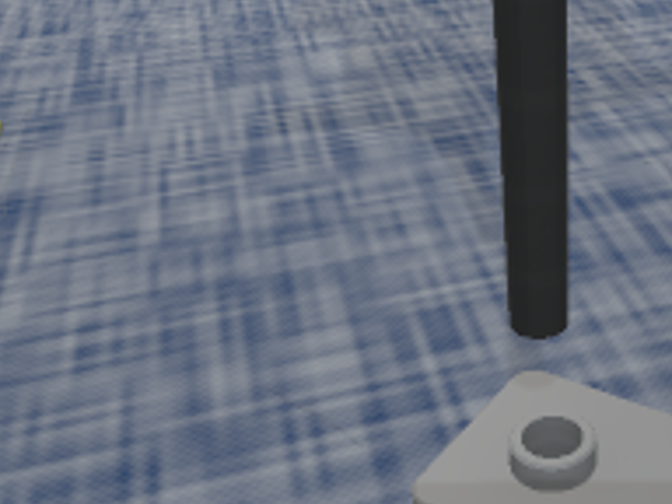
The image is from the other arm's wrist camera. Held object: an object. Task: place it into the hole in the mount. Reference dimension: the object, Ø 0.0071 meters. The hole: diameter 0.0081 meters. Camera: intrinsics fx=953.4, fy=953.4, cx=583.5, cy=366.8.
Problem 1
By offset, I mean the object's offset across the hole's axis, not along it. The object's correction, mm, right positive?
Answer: 1.0 mm
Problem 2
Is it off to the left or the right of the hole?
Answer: left
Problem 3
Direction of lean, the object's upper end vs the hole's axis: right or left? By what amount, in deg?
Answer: Right, 1°
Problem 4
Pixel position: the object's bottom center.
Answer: [538, 321]
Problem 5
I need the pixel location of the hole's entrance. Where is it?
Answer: [552, 436]
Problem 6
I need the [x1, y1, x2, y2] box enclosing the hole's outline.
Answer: [521, 416, 583, 458]
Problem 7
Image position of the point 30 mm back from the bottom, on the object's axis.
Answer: [532, 76]
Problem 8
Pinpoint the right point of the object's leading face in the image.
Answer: [568, 320]
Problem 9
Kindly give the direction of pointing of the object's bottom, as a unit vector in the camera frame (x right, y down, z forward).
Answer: [-0.01, 0.78, 0.62]
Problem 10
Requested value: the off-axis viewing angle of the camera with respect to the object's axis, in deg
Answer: 54°
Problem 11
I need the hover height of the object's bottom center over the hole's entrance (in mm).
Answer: 17.4 mm
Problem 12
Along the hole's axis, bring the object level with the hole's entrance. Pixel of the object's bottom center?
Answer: [544, 429]
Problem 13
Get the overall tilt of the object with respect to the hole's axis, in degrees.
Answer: 1°
